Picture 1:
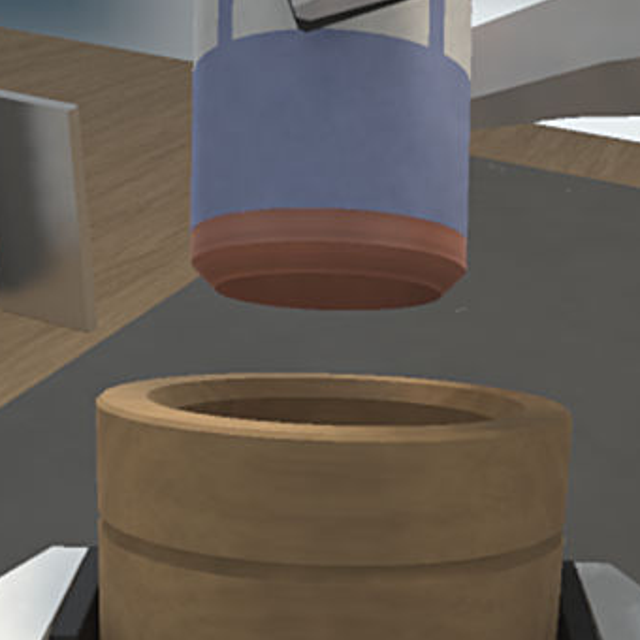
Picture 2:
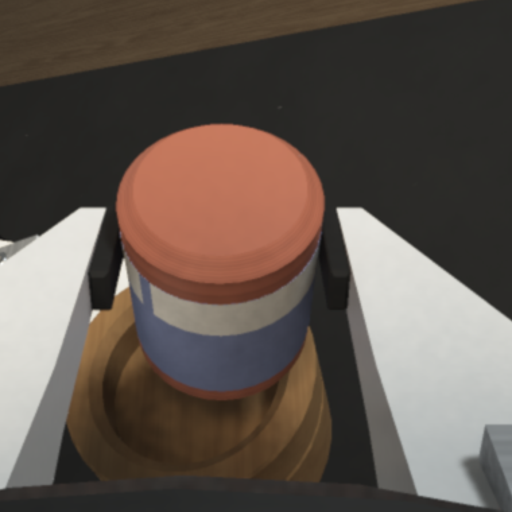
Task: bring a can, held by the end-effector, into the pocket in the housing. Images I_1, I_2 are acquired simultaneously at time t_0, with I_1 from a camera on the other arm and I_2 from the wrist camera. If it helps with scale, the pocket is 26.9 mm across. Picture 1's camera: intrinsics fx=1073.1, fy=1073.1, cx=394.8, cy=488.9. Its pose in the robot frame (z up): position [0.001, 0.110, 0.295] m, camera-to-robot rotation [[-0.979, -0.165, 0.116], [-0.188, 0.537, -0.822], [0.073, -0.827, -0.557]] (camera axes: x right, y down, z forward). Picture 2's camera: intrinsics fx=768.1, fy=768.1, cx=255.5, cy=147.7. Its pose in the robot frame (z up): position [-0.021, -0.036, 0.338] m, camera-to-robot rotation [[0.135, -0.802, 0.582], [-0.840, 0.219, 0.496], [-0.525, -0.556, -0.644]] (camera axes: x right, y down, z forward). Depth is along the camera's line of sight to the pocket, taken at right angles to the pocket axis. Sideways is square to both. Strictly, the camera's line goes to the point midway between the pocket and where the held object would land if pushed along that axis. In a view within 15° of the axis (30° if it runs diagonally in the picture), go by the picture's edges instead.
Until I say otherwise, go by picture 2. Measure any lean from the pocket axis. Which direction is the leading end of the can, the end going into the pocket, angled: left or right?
left
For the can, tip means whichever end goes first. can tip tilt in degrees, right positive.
-10
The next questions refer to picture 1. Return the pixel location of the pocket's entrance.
(337, 397)
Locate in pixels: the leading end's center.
(328, 293)
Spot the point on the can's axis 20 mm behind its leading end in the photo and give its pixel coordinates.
(333, 58)
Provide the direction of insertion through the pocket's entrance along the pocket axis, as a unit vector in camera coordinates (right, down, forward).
[-0.04, 0.98, 0.21]
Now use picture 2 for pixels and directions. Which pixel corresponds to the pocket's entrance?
(187, 366)
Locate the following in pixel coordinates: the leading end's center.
(223, 327)
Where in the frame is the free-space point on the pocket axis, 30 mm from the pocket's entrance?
(129, 248)
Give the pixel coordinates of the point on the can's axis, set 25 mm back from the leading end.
(221, 213)
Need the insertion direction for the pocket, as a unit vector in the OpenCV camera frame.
[0.17, 0.67, 0.72]
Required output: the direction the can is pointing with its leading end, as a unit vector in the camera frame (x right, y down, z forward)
[-0.02, 0.70, 0.72]
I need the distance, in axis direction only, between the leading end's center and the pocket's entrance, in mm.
8.0 mm
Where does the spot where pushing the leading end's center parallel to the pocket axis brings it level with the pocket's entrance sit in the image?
(233, 355)
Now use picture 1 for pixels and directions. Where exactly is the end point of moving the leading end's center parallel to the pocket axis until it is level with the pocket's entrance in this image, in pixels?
(326, 387)
